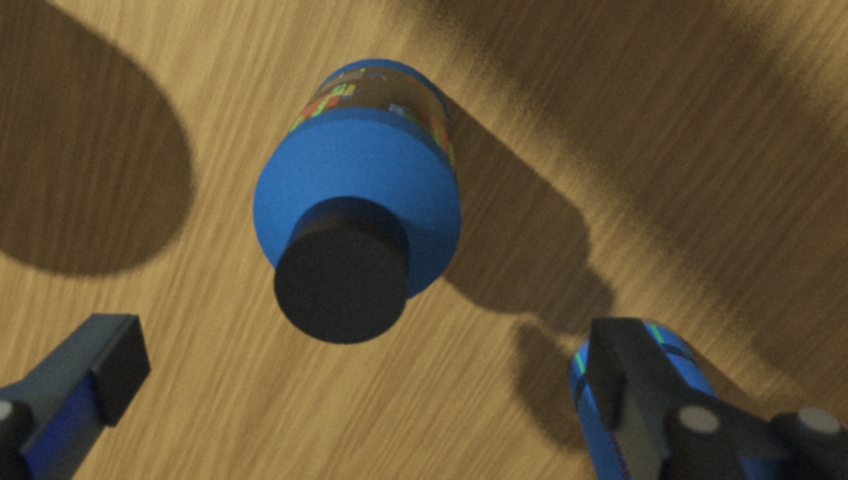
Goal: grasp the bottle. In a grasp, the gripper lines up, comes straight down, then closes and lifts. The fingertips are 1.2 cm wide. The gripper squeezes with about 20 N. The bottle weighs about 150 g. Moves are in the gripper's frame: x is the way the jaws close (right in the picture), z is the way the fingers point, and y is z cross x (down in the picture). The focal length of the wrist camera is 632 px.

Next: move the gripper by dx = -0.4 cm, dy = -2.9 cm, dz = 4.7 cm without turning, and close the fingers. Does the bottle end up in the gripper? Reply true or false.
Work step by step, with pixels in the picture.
Open fingertips: (187, 109) and (535, 111)
Their height above the table: 9.0 cm
Way in: clear.
Between the pads: nothing. They close 0.8 cm to the side of it.
Answer: false

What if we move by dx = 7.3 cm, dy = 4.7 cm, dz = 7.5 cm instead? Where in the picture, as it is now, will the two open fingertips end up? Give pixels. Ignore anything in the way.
(505, 327) and (750, 329)

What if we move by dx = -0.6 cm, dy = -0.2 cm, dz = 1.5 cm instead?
(143, 286) and (540, 289)

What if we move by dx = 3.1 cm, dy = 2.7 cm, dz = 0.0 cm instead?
(335, 461) and (733, 465)
